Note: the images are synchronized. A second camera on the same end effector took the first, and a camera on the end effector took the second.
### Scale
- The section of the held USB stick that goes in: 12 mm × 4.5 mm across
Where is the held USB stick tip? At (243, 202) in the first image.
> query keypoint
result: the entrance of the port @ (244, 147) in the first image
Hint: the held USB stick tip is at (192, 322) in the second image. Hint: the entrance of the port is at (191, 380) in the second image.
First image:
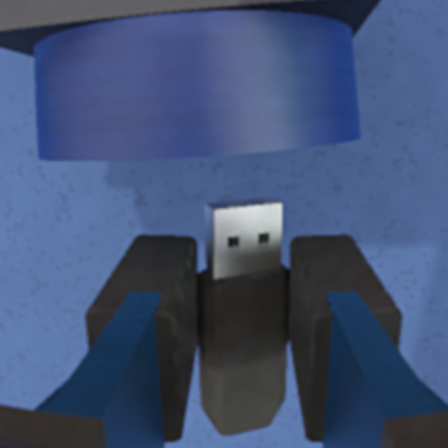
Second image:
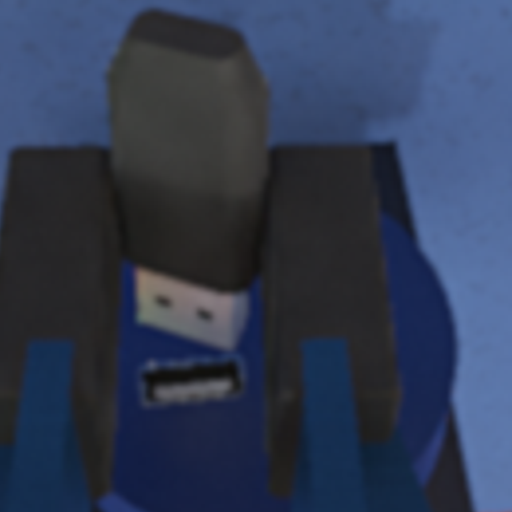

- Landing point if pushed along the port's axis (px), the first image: (239, 147)
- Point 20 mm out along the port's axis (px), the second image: (176, 299)
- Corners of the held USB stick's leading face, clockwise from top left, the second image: (154, 293), (245, 322), (232, 351), (139, 321)
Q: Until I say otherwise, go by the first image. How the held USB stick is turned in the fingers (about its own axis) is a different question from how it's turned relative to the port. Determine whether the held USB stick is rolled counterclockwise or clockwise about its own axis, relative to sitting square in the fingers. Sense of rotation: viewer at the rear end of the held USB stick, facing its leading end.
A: Clockwise
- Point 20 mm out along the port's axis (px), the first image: (253, 271)
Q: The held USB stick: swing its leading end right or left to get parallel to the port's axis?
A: Left
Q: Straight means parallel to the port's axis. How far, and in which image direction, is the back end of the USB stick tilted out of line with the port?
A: 4° to the left
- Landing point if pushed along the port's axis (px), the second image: (198, 357)
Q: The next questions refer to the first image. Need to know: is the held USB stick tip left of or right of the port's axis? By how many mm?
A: 1 mm left
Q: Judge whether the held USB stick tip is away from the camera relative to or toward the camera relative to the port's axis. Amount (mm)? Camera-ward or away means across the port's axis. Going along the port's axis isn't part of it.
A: 3 mm away
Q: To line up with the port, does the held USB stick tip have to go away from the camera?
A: No
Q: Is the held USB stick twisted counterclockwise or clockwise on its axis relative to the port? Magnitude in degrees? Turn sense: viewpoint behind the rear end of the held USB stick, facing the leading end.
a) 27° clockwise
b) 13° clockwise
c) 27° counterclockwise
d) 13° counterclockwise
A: a
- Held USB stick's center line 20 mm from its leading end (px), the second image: (189, 213)
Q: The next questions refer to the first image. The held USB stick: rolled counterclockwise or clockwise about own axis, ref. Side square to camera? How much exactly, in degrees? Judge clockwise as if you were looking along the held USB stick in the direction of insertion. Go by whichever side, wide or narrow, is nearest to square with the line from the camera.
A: 22° clockwise
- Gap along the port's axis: 9 mm
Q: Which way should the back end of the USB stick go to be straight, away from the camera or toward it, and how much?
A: Toward the camera, 6 degrees.
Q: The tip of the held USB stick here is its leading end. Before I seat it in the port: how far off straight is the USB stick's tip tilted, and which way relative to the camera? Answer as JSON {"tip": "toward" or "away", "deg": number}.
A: {"tip": "toward", "deg": 6}
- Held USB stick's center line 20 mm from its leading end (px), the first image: (243, 312)
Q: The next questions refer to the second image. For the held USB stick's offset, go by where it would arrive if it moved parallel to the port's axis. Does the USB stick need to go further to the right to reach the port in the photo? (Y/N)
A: N
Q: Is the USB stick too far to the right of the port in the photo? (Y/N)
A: Y
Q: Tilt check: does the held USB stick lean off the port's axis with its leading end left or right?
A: Left
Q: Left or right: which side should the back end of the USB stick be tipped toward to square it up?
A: Left
